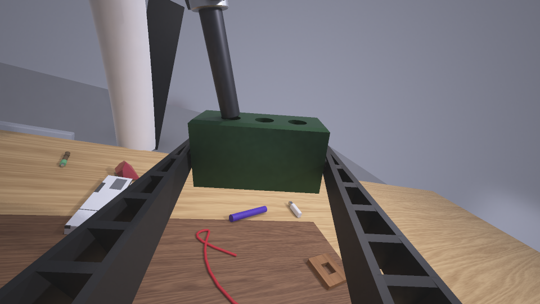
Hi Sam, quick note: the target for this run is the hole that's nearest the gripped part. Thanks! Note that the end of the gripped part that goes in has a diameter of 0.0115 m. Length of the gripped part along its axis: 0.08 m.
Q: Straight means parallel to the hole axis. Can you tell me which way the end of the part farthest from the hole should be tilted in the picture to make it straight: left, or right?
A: Right
